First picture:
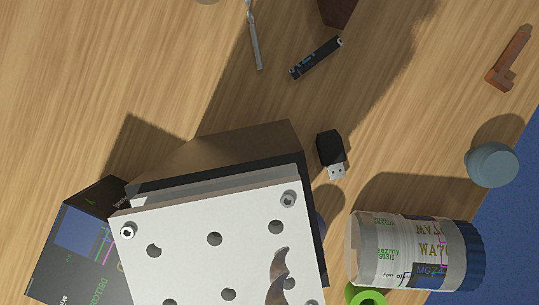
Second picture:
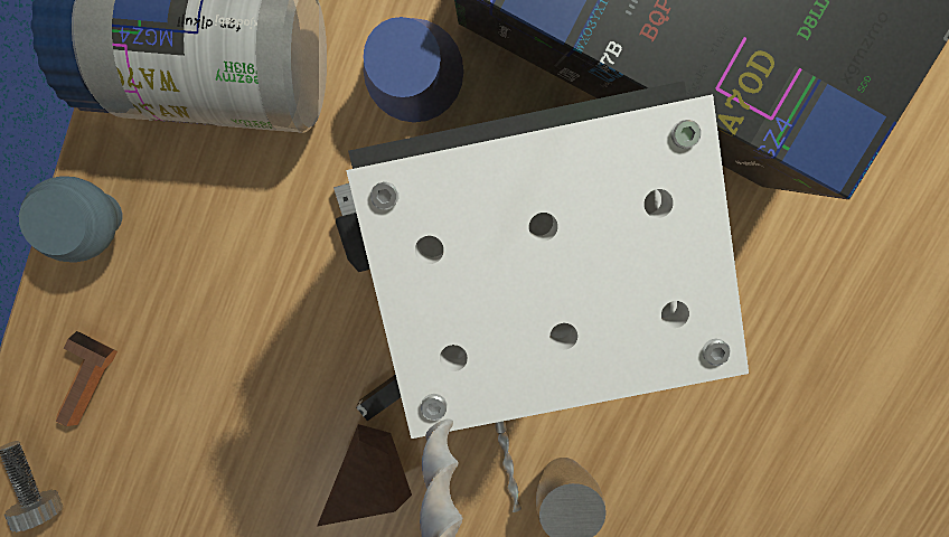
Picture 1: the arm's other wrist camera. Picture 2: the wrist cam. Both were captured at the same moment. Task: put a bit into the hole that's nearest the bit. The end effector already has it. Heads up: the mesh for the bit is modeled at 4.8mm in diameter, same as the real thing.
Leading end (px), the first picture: (281, 252)
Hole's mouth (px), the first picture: (275, 227)
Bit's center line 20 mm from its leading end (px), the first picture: (277, 299)
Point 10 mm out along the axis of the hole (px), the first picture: (276, 241)
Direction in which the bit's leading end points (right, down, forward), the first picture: [0.07, -0.18, 0.98]
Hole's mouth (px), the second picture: (453, 358)
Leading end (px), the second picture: (439, 429)
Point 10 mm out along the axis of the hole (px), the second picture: (451, 379)
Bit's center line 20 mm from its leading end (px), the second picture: (441, 511)
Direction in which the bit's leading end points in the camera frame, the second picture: [-0.08, -0.19, 0.98]
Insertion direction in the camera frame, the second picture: [-0.01, -0.18, 0.98]
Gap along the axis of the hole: 22 mm
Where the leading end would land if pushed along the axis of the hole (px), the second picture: (447, 373)
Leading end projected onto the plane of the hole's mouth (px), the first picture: (279, 218)
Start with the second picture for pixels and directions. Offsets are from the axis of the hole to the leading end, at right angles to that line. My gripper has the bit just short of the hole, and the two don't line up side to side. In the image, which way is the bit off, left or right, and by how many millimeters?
Left, 1 mm
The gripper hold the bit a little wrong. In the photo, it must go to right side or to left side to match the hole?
Right side
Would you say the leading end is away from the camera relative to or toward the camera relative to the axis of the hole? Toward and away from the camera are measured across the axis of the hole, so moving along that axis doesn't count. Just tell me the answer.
Away
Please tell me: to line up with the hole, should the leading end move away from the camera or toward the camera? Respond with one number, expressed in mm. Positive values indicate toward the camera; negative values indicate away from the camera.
+3
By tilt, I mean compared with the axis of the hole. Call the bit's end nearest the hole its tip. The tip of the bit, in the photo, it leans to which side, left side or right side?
left
